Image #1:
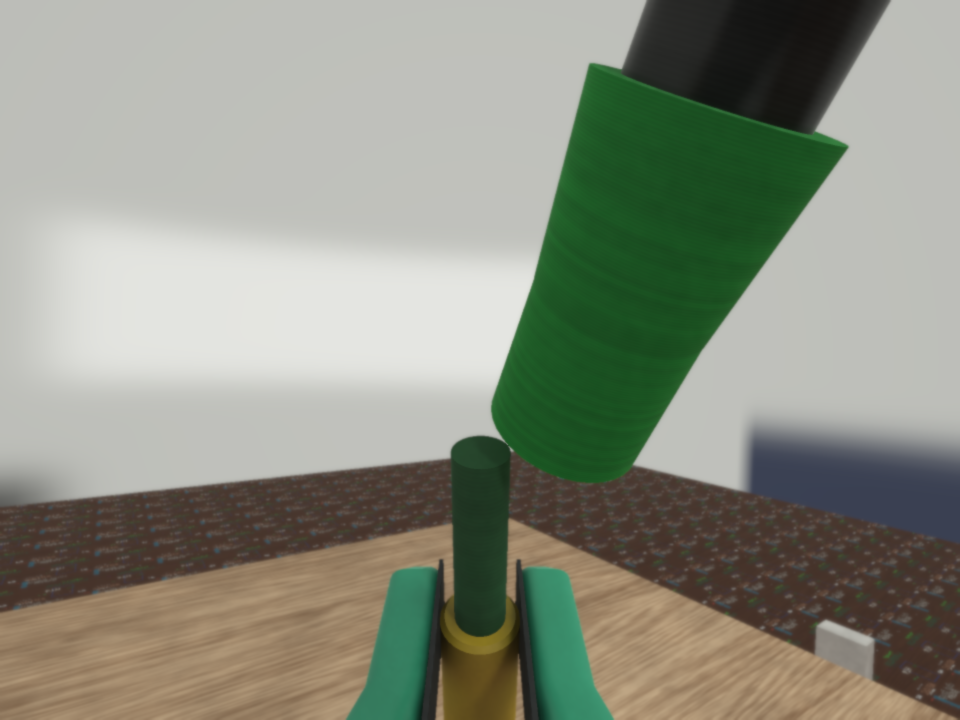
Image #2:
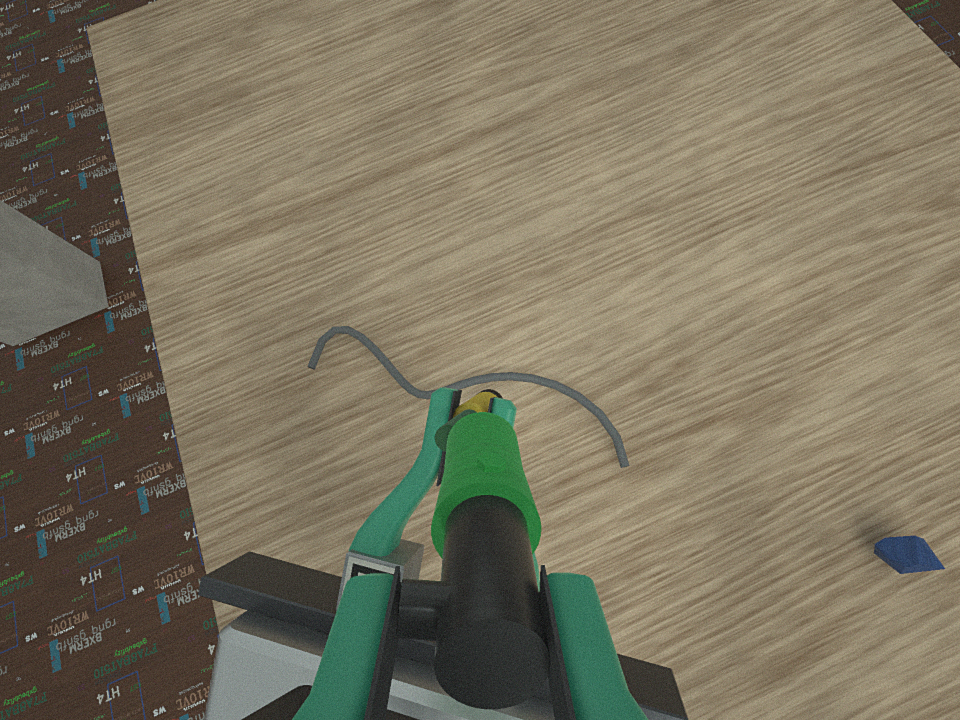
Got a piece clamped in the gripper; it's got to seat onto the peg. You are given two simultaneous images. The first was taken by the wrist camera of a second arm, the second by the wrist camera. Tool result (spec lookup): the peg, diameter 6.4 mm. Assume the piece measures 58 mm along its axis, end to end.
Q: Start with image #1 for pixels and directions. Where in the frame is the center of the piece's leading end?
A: [563, 425]
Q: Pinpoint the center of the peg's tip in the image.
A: [480, 451]
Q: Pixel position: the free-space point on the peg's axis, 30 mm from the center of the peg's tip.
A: [482, 144]
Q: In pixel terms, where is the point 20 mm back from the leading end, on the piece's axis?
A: [642, 254]
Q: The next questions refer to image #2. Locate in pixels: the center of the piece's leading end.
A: [482, 444]
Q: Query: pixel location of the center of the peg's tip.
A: [447, 438]
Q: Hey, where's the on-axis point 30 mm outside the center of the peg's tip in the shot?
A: [404, 474]
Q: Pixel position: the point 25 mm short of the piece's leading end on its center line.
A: [485, 507]
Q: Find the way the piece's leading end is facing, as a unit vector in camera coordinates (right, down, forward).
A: [-0.02, -0.30, 0.95]
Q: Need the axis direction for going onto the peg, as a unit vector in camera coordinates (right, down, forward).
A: [0.20, -0.06, 0.98]
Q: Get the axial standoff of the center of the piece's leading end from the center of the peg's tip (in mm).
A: 2.6 mm
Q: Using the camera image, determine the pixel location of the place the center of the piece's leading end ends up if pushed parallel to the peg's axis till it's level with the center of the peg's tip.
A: [484, 441]
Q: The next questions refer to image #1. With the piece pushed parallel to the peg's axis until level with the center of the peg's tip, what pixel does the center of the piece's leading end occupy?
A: [561, 446]
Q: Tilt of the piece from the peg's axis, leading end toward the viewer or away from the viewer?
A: away
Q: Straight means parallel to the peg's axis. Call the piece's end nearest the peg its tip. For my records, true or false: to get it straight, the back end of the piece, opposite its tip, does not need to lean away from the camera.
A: False
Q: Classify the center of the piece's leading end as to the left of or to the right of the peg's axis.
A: right
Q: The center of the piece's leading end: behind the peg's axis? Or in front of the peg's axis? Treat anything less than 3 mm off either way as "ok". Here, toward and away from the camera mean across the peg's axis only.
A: ok
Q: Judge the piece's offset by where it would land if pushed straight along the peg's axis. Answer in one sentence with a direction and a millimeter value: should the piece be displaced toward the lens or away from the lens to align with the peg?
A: It should be displaced 1.9 mm toward the lens.
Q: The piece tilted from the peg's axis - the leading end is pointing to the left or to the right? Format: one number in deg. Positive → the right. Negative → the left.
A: -15
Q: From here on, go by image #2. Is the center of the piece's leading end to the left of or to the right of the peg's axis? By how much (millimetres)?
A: right, 8.8 mm
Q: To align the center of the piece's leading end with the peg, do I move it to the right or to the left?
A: left
